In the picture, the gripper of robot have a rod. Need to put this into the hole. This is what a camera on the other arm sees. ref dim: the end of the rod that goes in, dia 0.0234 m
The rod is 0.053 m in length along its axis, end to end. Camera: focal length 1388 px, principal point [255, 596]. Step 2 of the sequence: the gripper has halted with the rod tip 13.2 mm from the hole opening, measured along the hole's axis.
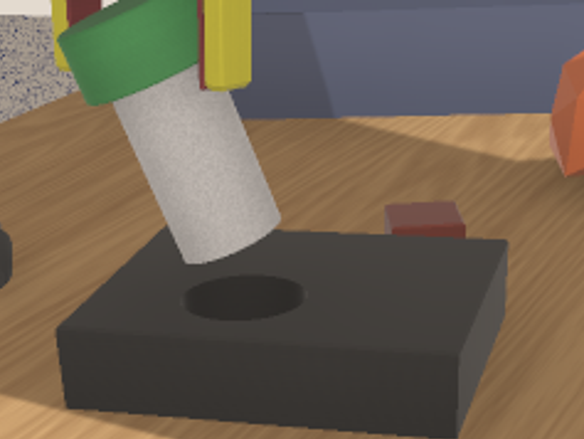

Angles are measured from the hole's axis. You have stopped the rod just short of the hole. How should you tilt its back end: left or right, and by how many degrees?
Right, 20°

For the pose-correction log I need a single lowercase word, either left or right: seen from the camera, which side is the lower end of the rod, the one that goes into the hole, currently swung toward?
right

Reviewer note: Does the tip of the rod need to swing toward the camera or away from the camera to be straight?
The tip needs to swing 3° away from the camera.

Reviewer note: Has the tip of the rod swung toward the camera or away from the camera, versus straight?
The tip has swung 3° toward the camera.

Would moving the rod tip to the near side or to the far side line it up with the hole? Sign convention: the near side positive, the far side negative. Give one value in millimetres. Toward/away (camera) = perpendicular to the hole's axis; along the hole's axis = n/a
1.2
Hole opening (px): [243, 297]
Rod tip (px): [232, 238]
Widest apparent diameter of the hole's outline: 126 px
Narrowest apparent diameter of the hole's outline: 45 px
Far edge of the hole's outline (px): [242, 275]
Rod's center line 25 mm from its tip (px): [185, 131]
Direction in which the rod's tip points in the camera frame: [0.39, 0.80, 0.46]
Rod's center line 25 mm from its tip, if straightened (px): [225, 122]
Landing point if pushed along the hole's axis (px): [235, 295]
